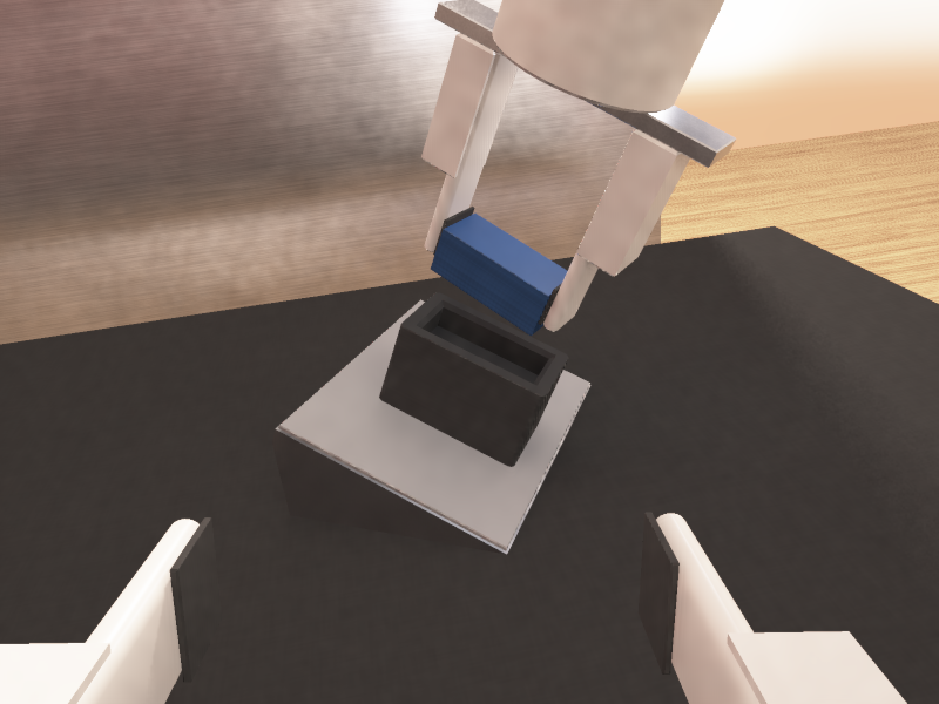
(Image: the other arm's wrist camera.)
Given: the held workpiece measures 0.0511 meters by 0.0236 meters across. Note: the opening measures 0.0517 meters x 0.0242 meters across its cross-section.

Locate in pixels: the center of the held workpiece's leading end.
[494, 292]
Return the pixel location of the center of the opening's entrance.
[487, 340]
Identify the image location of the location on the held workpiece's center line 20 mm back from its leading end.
[509, 252]
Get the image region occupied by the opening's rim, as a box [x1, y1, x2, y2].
[421, 303, 550, 381]
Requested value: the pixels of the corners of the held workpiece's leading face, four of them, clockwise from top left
[429, 269], [461, 252], [557, 314], [530, 336]
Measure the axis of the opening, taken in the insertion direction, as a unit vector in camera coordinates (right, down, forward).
[-0.29, 0.79, 0.54]
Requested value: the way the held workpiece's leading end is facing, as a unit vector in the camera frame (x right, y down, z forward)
[-0.29, 0.73, 0.61]
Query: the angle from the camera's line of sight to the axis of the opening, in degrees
59°
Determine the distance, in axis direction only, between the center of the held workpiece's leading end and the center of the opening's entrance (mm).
20 mm
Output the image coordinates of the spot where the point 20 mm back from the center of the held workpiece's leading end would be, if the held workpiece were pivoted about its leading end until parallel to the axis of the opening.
[509, 250]
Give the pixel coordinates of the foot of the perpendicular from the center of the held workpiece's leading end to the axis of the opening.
[502, 302]
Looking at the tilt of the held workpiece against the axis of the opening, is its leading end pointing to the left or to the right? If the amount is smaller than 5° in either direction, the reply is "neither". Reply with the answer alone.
neither
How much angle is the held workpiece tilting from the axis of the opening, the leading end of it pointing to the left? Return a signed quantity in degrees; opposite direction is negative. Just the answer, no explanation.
1
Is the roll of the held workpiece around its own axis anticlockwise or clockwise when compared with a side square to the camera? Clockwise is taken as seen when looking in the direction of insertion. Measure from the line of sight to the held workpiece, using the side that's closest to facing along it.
clockwise
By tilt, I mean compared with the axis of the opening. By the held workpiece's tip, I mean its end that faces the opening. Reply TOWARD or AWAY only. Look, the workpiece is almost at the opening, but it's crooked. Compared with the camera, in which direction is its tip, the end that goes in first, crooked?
AWAY
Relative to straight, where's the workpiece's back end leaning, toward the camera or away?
It's leaning toward the camera.
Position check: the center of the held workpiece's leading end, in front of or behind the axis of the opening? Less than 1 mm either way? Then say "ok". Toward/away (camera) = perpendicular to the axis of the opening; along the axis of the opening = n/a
behind
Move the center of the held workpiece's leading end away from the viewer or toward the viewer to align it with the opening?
toward
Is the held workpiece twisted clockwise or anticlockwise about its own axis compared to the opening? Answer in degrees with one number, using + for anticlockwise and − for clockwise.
-10
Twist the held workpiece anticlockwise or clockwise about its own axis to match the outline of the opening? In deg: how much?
anticlockwise, 10°
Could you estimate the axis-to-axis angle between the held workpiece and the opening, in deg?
5°
